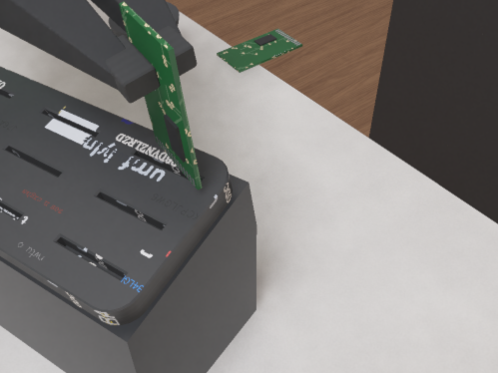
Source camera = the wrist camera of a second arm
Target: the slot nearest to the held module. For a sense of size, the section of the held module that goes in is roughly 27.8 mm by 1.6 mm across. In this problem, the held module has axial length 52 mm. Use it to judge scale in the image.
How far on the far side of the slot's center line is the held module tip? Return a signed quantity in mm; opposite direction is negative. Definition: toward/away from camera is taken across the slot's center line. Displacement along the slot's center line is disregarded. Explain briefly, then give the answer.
Tip at [178, 164], slot at [166, 165]
Gap along the axis ≈ 2.3 mm
Pushed straight in, it lands at [179, 168]
Its miss has a component of 7.9 px to the near side
Scale that way ≈ 2.24 px/mm
Offset = 7.9 / 2.24 = 3.5 mm
Answer: -3.5
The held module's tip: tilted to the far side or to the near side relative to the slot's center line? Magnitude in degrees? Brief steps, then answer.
Tip at [178, 164]
50 mm back along its center line: [146, 32]
If it were straight, that would be at [137, 41]
The difference has a component of 5.9 px to the far side
At about 2.38 px/mm, that's 5.9 / 2.38 = 2.5 mm
Its rear end leans asin(2.5 / 50) = 3° that way, so its tip points to the near side
Answer: 3° to the near side
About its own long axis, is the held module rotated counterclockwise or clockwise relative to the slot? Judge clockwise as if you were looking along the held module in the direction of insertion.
Clockwise
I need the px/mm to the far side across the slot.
2.2
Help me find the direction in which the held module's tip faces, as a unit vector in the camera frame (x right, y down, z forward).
[0.14, 0.59, 0.79]
